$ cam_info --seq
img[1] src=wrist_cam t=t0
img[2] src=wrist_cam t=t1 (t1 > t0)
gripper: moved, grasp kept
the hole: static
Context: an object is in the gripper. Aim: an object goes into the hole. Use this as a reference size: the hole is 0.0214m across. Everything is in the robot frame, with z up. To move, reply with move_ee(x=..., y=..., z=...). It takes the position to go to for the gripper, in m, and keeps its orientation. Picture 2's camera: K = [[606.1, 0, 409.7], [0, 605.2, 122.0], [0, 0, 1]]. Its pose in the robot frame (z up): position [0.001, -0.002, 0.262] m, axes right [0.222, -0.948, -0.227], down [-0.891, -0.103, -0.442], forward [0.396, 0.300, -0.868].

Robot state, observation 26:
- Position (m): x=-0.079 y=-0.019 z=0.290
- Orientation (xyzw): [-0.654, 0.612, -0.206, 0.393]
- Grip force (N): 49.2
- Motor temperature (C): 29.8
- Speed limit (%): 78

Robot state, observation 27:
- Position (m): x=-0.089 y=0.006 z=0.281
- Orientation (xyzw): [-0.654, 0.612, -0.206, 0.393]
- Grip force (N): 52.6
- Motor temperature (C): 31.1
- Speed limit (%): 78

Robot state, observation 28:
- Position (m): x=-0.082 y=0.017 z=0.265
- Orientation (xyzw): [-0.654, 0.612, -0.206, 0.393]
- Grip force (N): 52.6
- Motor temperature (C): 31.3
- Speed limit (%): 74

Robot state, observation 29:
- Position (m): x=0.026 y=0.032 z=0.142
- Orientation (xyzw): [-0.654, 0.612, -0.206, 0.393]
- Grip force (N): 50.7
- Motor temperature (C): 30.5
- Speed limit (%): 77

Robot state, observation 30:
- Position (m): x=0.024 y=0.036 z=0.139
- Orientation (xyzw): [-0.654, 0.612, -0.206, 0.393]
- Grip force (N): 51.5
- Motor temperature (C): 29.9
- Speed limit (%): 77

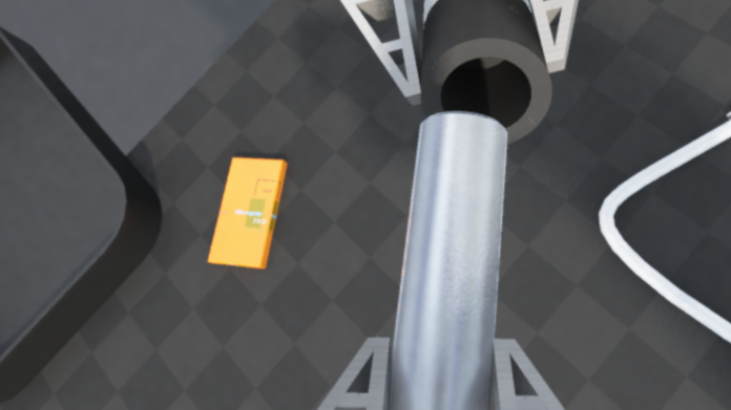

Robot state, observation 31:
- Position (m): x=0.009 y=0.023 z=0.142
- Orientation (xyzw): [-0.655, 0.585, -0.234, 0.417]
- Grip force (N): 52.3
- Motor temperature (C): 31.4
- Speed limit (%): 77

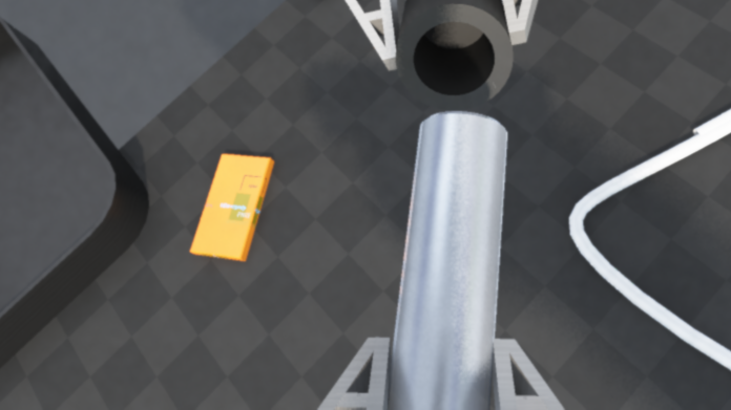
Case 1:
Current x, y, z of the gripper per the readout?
x=0.009 y=0.023 z=0.142
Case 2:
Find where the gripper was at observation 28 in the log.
x=-0.082 y=0.017 z=0.265
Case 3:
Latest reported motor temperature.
31.4 C
